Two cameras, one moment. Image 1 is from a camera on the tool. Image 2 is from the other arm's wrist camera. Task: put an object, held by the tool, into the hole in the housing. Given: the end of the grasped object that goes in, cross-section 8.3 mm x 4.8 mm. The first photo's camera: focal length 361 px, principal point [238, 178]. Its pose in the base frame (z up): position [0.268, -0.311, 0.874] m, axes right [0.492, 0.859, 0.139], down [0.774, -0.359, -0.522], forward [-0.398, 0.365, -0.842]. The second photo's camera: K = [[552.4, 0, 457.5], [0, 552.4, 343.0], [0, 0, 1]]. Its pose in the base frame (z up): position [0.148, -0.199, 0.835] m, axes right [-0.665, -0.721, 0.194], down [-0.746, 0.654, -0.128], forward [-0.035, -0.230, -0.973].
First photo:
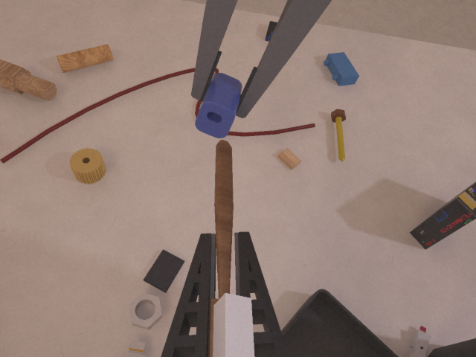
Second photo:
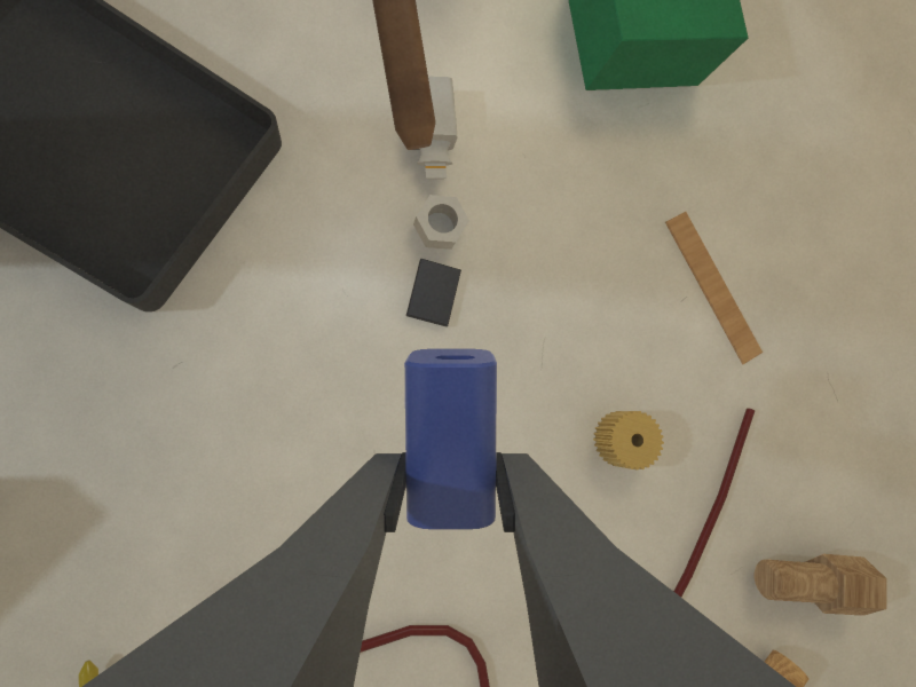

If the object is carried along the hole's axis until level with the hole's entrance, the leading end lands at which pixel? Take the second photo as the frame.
[421, 372]
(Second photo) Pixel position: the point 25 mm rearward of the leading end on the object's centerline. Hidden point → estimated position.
[396, 15]
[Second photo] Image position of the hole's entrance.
[455, 357]
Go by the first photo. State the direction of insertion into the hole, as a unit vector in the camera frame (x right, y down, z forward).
[0.13, -0.66, 0.74]
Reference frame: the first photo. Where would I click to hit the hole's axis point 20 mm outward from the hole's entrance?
[208, 135]
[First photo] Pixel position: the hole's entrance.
[214, 117]
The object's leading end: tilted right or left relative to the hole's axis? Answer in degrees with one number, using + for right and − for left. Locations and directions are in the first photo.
-9
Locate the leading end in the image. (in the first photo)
[223, 142]
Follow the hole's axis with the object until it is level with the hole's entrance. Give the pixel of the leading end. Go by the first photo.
[235, 97]
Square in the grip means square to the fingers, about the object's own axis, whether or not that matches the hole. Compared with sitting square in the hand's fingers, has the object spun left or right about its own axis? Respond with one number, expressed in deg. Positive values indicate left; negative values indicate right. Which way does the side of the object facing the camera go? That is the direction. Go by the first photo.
-28
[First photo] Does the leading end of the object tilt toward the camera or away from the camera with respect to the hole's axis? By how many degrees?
Toward, 1°
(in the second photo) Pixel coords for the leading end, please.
[418, 146]
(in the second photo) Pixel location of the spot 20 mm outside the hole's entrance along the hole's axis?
[455, 275]
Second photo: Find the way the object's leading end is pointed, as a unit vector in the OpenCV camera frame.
[0.17, 0.98, 0.14]
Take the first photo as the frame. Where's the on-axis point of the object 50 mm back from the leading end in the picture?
[223, 221]
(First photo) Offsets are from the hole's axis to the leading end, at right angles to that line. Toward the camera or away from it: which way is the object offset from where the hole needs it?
Toward
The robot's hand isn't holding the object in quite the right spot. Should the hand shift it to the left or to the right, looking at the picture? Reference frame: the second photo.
It should shift it to the right.
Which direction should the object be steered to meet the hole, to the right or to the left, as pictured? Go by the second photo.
It should be steered to the right.
